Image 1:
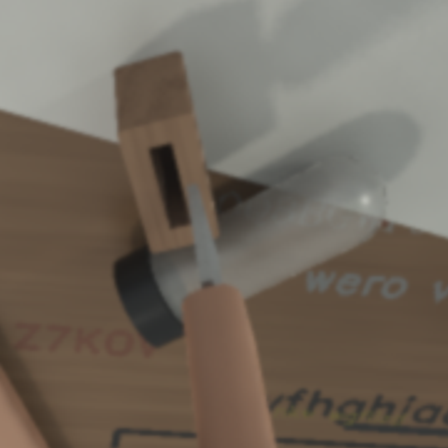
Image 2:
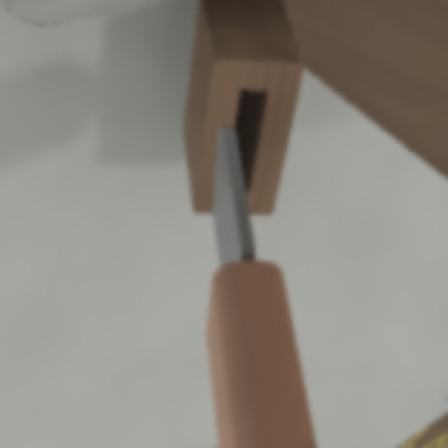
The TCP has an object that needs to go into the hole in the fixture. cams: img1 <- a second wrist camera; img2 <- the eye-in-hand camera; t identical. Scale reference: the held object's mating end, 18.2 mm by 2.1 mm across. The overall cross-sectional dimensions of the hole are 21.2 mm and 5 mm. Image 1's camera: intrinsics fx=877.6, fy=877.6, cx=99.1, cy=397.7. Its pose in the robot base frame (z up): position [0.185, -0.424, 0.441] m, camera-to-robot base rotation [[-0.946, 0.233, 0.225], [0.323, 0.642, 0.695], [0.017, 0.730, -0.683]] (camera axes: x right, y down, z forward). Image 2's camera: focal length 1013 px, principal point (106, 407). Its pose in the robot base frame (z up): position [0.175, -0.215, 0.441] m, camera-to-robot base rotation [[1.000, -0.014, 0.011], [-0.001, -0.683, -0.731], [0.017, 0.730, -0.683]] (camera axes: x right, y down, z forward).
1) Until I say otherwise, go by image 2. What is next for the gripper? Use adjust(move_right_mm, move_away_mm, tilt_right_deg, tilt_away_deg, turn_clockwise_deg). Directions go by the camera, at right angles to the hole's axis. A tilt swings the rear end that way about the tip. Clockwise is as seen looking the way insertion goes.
adjust(4.6, 3.3, 1, -2, 3)
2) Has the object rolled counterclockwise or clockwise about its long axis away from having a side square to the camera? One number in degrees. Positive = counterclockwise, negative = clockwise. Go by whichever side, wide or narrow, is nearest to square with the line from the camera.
-12.4
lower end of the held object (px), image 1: (199, 200)
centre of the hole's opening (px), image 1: (170, 187)
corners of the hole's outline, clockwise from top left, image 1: (148, 148), (171, 142), (191, 224), (169, 229)
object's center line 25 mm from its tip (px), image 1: (210, 272)
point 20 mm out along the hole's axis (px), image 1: (178, 245)
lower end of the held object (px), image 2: (219, 146)
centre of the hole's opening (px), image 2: (245, 142)
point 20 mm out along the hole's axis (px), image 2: (258, 208)
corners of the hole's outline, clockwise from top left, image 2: (240, 89), (268, 90), (249, 192), (223, 191)
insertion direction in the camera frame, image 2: [-0.02, -0.73, 0.68]
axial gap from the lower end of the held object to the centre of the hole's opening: 4.5 mm
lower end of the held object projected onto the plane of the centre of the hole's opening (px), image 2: (217, 133)
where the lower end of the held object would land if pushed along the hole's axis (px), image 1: (197, 188)
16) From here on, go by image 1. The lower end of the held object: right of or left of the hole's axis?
right
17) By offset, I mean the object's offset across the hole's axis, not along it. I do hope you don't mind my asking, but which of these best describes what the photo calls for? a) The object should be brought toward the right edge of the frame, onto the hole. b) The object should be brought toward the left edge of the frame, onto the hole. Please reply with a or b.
b
